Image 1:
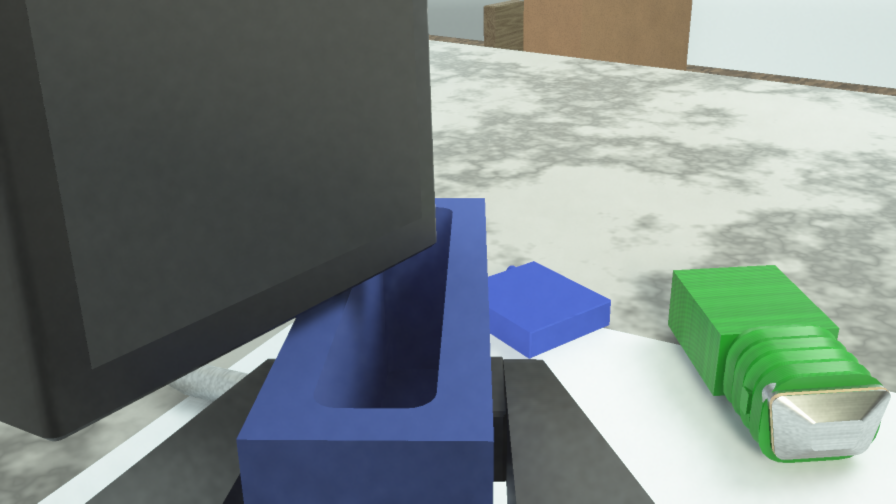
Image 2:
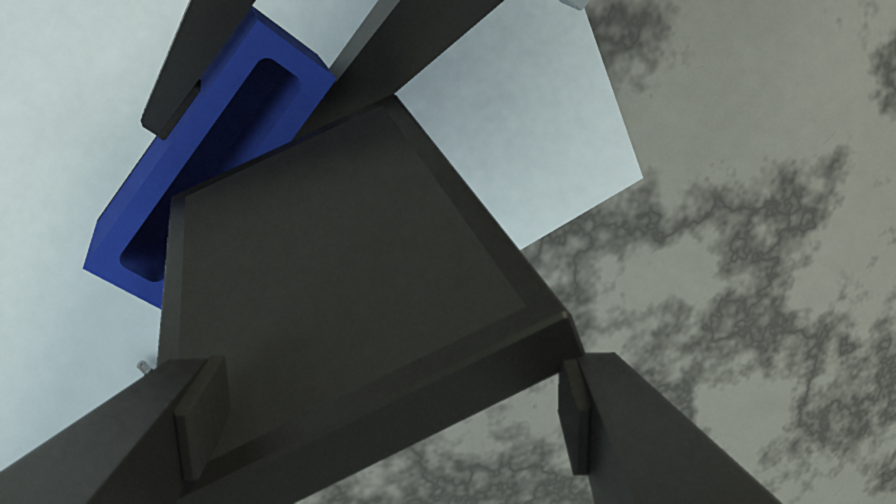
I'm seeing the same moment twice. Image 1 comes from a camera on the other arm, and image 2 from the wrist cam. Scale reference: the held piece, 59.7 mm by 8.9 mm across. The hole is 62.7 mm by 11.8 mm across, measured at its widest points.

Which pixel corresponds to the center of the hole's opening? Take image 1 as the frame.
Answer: [400, 279]
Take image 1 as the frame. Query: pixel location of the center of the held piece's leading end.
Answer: [269, 312]
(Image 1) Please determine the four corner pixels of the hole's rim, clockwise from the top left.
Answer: [381, 207], [453, 207], [435, 408], [308, 408]
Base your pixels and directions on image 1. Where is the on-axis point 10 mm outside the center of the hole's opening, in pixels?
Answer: [398, 205]
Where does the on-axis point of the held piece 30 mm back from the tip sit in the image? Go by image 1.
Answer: [239, 35]
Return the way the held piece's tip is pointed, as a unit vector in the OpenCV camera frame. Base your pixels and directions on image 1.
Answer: [0.03, 0.95, 0.30]
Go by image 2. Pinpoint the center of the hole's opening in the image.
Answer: [209, 173]
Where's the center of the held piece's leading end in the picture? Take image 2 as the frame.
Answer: [291, 159]
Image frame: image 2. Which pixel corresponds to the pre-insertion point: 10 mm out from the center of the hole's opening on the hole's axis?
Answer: [210, 186]
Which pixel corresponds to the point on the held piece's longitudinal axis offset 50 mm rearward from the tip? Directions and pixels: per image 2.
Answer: [316, 245]
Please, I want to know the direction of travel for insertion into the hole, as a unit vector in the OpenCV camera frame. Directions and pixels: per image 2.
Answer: [-0.27, -0.38, 0.88]
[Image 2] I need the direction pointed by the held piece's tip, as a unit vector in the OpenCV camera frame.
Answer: [-0.26, -0.42, 0.87]
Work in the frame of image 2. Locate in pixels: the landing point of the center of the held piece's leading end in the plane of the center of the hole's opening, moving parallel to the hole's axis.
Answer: [290, 157]
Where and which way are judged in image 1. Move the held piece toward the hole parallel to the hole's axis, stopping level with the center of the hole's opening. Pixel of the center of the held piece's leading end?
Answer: [270, 328]
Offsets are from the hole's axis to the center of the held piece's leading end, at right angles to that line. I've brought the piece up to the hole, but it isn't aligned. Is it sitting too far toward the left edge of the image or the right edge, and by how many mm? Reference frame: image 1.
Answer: The left edge, 15.8 mm
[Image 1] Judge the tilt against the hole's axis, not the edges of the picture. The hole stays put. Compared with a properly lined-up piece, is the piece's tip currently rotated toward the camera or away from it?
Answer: The tip is rotated 3° toward the camera.
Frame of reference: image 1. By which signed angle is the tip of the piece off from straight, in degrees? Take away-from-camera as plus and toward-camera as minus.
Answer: -3°
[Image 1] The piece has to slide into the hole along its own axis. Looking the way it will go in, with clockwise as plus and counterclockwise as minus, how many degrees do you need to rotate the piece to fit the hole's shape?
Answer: -29°
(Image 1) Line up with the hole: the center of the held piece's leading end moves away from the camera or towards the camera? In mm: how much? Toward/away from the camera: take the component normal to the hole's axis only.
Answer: Away, 11.6 mm
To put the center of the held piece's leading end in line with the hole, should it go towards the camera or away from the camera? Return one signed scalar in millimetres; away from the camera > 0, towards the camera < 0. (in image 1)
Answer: 11.6
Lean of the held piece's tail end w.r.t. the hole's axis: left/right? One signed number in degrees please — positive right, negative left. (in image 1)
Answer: -1
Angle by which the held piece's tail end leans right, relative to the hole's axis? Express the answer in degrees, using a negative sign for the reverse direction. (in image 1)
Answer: -1
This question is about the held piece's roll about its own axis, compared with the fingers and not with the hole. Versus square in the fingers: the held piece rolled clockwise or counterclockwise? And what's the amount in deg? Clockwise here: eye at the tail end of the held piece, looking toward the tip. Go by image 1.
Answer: Counterclockwise, 20 deg
